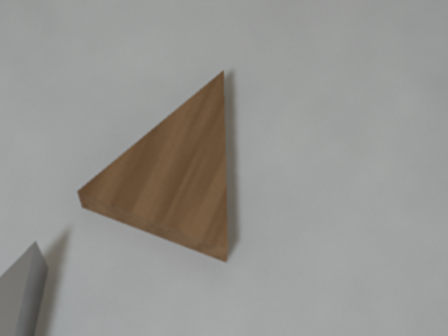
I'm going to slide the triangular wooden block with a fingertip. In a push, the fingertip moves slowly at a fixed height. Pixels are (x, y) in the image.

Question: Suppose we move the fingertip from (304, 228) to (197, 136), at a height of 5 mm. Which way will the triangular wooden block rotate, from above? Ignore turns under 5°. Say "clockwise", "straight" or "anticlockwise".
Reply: anticlockwise
